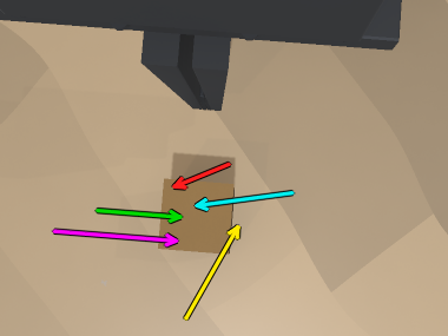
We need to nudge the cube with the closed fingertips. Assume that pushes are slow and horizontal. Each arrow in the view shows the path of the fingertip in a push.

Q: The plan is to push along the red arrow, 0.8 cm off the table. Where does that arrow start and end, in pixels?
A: From (228, 164) to (174, 186)

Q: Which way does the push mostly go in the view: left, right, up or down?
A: left

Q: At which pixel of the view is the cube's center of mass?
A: (199, 218)

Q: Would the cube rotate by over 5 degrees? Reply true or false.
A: true
